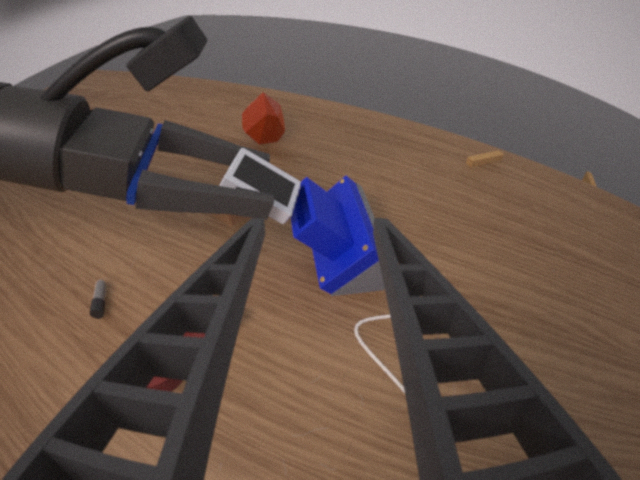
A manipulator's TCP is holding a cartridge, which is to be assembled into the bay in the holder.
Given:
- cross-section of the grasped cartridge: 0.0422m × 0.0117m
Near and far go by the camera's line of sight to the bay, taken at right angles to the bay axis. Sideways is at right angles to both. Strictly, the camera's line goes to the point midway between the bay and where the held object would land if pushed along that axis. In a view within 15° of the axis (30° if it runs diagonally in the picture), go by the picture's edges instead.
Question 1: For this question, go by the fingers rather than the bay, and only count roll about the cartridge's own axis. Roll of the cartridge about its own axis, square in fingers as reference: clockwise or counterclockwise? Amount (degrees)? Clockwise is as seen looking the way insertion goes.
Clockwise, 9.7°

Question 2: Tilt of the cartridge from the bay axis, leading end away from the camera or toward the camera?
Toward

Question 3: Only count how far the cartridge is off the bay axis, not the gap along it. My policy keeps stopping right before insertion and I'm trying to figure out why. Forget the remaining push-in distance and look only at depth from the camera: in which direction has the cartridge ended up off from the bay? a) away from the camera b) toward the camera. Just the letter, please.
a

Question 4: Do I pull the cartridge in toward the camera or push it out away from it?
Pull it in toward the camera, 3.0 mm.

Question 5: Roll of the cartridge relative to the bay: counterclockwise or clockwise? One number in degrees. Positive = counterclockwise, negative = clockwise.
-11.2

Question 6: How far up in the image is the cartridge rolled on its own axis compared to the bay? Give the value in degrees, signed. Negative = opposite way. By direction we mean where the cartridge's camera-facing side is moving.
-11.2
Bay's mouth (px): x=300, y=205
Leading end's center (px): x=293, y=202
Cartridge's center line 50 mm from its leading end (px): x=238, y=171
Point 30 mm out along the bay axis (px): x=272, y=186
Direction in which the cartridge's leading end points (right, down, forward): [0.82, 0.47, 0.32]
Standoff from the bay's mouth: 5.3 mm
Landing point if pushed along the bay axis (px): x=298, y=206
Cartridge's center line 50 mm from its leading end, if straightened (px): x=243, y=169
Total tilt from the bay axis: 18.4°
